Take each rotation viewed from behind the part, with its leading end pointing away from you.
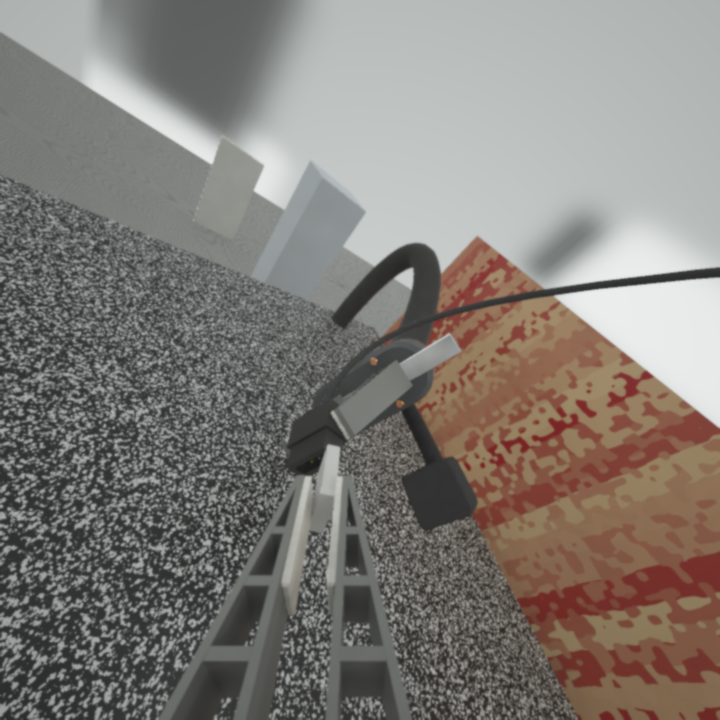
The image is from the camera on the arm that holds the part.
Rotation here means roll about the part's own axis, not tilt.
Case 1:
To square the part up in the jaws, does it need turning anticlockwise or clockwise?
anticlockwise
